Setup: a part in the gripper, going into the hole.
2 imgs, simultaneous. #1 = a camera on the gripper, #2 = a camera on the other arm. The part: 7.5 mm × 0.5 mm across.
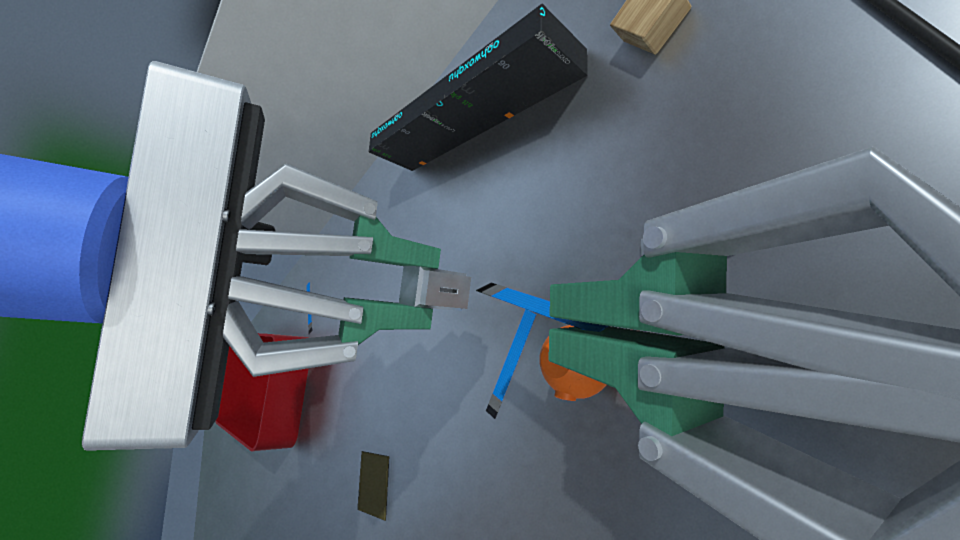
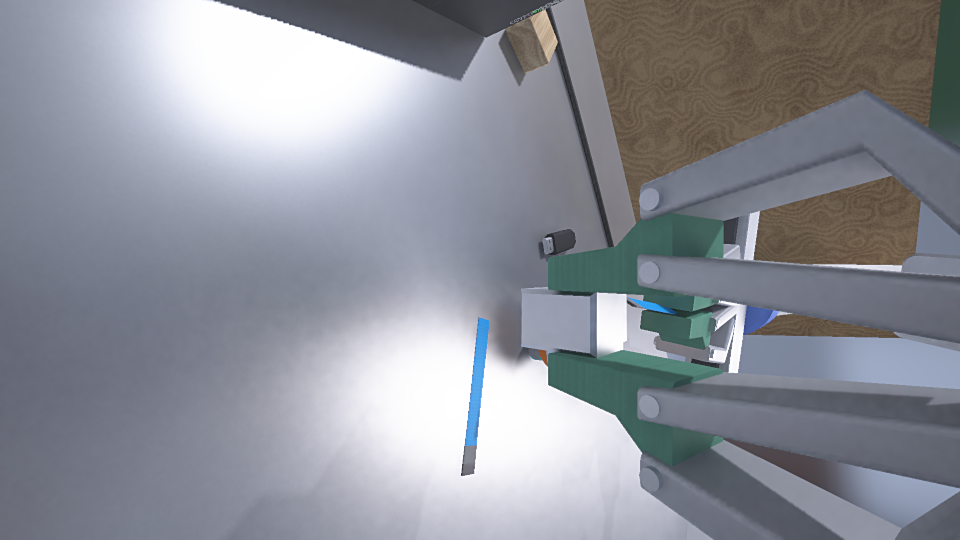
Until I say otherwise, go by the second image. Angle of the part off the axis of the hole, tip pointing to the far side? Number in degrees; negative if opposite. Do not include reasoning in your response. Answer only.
-2
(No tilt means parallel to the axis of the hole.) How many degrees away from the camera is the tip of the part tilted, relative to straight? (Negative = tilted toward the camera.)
-2°
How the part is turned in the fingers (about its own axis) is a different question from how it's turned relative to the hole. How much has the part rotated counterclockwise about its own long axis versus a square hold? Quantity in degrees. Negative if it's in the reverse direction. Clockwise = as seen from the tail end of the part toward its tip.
23
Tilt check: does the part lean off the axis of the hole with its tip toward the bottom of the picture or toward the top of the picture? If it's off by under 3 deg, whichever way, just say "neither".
up
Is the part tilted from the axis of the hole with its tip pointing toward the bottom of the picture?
no
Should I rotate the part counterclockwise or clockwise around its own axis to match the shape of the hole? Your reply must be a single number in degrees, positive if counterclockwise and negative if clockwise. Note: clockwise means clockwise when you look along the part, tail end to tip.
-30
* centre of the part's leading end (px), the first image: [483, 286]
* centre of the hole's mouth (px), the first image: [449, 290]
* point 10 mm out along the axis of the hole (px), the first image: [461, 292]
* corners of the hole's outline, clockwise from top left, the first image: [440, 287], [457, 289], [457, 293], [440, 291]
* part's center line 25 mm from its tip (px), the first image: [526, 301]
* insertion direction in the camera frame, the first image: [-0.58, -0.02, 0.81]
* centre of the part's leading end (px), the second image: [624, 300]
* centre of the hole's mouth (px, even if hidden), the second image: [593, 314]
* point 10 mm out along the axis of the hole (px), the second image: [607, 312]
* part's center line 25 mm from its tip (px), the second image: [648, 305]
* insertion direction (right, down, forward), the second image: [-0.67, 0.00, -0.74]
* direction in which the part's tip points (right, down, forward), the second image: [-0.66, -0.14, -0.74]
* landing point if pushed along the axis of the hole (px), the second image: [593, 304]
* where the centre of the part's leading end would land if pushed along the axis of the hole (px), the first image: [450, 283]
